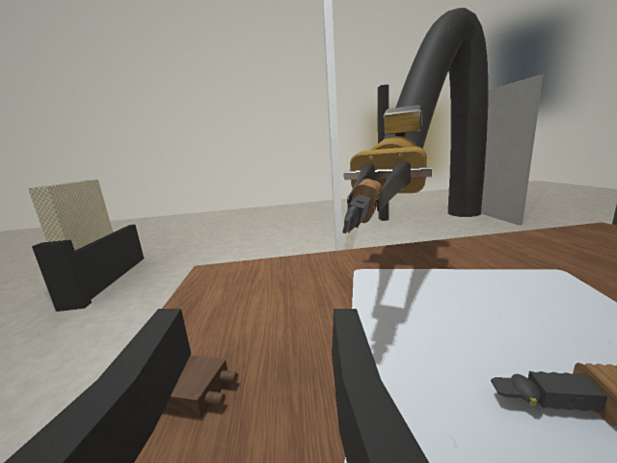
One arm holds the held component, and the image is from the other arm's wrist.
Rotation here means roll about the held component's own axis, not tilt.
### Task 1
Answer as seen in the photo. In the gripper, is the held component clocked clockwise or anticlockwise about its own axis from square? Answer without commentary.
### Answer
Clockwise
